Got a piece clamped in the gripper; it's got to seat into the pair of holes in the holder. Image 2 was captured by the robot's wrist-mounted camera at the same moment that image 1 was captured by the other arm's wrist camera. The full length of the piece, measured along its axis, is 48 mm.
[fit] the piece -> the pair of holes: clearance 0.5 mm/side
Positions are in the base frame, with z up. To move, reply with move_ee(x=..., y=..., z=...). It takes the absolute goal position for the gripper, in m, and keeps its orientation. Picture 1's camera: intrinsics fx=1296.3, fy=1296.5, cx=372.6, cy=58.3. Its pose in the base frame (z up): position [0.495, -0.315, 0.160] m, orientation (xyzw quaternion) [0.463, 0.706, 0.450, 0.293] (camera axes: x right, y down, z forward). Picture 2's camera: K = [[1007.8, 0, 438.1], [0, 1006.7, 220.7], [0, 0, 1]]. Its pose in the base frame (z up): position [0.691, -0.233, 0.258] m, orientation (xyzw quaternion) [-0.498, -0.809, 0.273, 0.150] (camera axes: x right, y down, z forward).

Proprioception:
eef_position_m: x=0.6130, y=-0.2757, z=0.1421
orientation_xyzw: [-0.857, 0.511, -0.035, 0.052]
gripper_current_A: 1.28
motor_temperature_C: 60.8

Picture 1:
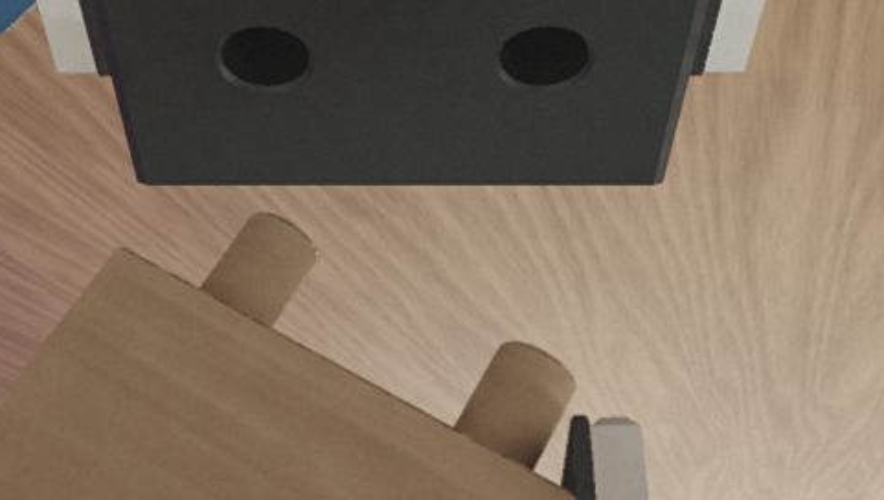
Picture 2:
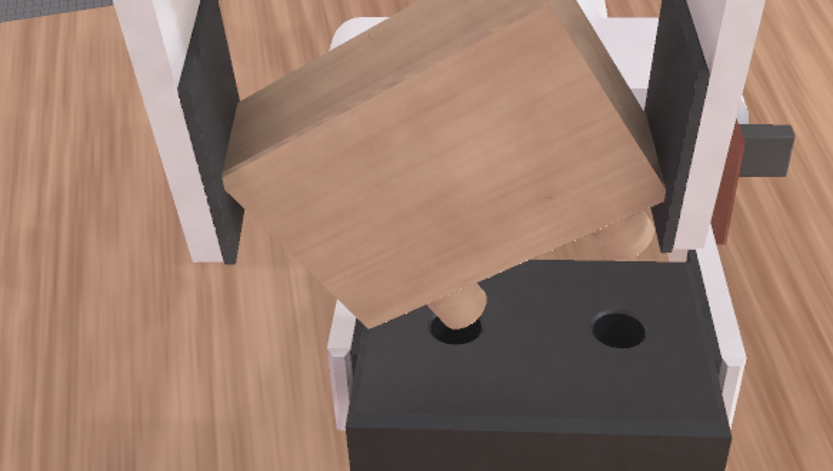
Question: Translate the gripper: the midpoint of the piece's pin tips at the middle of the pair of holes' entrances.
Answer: move_ee(x=0.6088, y=-0.2778, z=0.1187)
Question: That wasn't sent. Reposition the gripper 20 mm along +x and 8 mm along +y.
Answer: move_ee(x=0.6330, y=-0.2677, z=0.1421)
